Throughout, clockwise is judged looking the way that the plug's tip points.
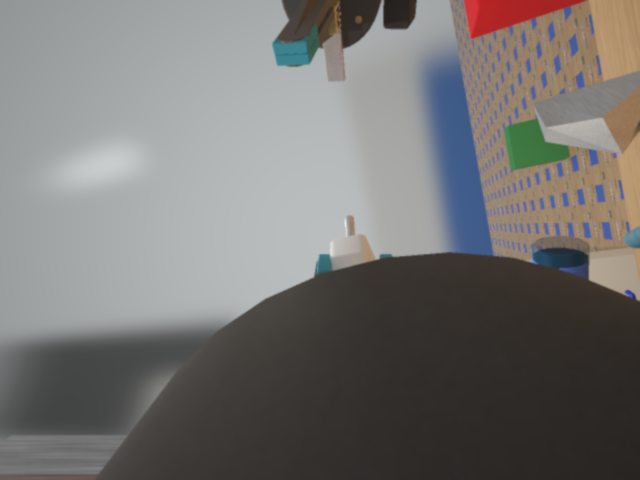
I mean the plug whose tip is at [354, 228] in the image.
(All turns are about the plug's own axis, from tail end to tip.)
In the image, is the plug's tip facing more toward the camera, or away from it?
away
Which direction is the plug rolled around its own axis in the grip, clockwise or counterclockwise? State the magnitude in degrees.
20.3° counterclockwise
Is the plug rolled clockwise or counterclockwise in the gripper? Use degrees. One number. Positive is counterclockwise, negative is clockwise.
20.3
